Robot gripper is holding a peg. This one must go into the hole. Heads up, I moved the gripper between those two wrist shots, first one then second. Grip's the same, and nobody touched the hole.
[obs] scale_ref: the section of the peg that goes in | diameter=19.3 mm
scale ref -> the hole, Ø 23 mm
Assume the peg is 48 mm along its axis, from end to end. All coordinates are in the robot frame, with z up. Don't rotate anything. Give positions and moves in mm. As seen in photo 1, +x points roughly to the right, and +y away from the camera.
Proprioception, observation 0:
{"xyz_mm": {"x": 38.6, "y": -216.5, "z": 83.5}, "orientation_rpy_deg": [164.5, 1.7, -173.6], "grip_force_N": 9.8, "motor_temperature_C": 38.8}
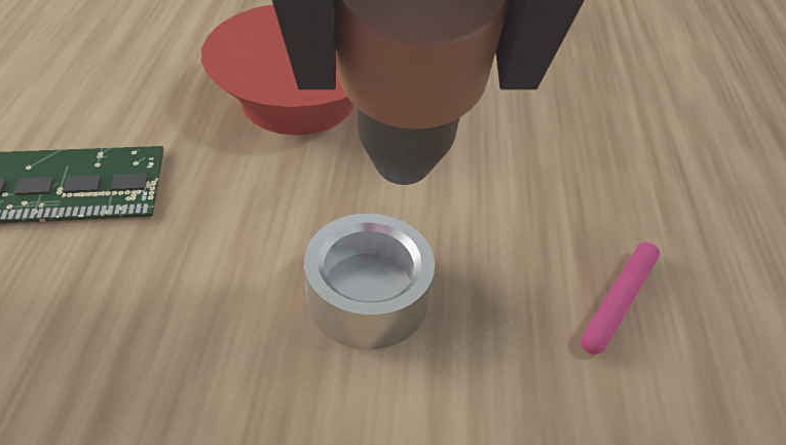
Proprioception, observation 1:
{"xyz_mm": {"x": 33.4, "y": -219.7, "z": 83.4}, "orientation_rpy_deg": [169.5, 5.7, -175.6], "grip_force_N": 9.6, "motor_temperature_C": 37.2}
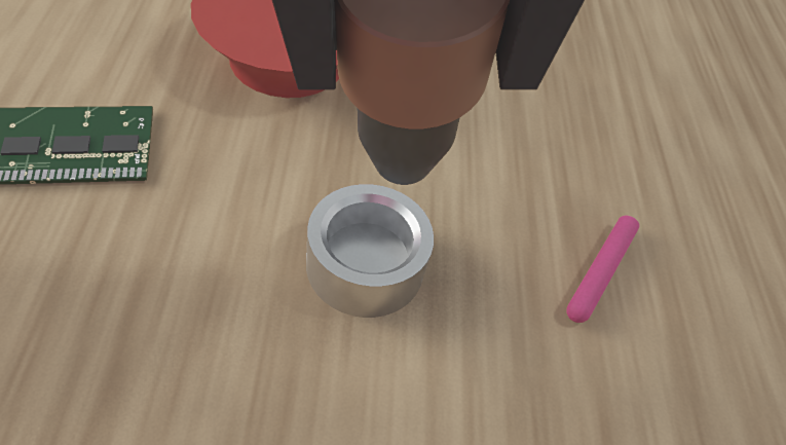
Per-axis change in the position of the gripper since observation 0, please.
{"x": -5.2, "y": -3.2, "z": -0.1}
